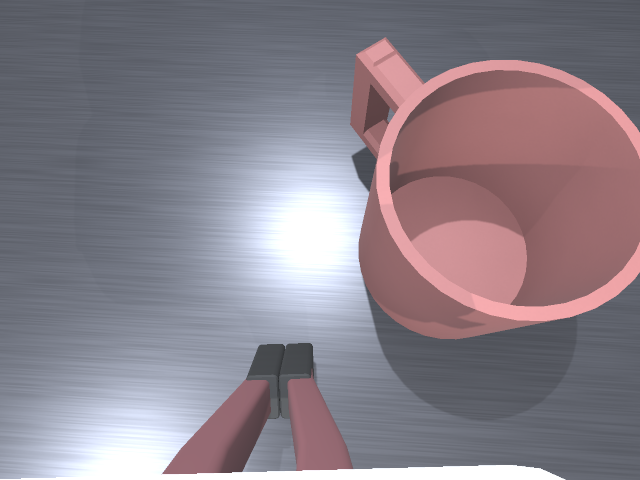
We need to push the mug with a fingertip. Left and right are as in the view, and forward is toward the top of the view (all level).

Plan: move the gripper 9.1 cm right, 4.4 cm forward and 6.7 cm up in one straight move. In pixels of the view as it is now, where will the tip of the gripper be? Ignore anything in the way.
(620, 181)

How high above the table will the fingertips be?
8.1 cm

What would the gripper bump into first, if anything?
The mug

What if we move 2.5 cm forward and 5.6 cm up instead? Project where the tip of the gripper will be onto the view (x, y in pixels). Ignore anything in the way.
(268, 264)

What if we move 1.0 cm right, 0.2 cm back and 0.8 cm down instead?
(312, 366)
